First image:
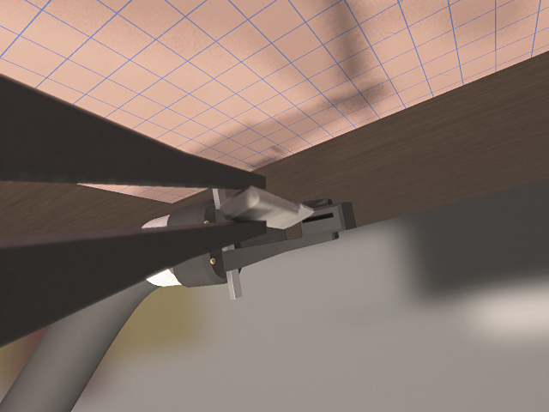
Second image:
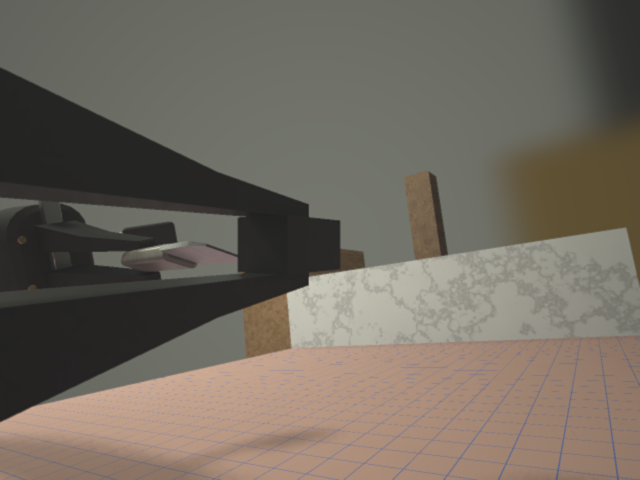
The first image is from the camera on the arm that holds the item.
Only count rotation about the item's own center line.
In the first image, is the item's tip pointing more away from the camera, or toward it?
away

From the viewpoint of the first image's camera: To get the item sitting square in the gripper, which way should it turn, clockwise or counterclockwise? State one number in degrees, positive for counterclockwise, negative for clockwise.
-29

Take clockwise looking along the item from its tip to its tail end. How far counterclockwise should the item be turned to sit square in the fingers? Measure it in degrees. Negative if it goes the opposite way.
+29

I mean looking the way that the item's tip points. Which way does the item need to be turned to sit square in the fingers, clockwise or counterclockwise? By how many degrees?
29° clockwise
